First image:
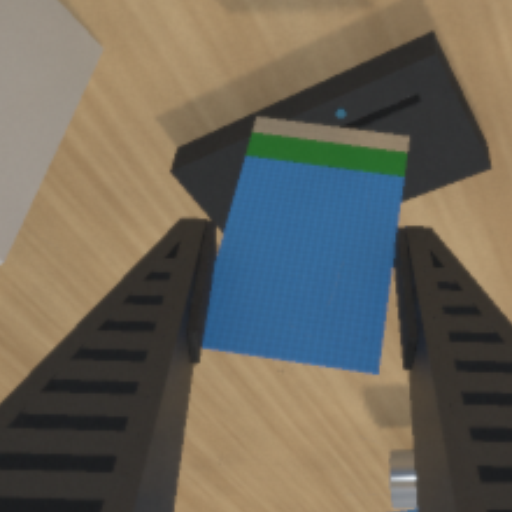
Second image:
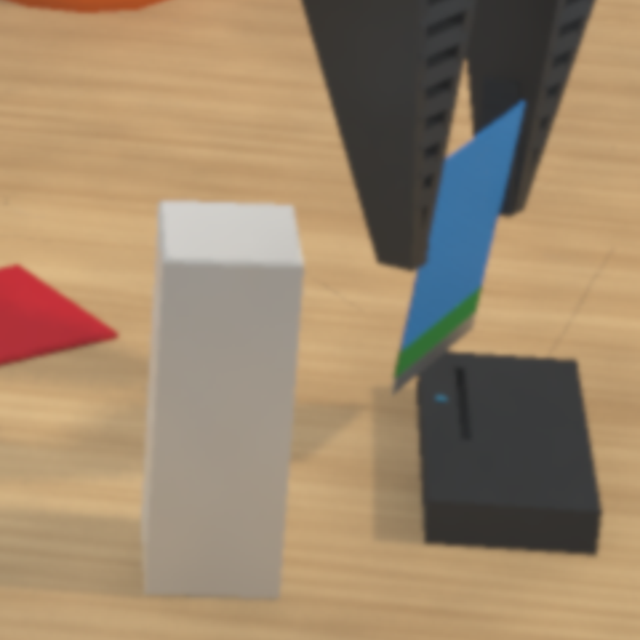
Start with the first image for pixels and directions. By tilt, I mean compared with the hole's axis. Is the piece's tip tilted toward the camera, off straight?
Yes.

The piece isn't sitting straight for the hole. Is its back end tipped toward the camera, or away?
Away

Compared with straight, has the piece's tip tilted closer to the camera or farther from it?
Closer to the camera.

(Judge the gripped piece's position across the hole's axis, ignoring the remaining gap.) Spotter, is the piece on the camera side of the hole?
Yes

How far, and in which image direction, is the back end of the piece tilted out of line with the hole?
6° to the left

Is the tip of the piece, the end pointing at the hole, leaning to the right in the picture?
Yes

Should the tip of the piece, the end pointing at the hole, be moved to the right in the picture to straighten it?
No

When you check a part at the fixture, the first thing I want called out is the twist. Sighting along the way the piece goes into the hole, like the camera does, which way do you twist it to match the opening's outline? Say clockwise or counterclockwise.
counterclockwise

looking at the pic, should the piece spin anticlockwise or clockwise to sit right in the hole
anticlockwise

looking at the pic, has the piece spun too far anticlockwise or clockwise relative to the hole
clockwise

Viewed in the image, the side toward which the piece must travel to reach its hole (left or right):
Right

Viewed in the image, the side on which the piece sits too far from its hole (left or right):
Left
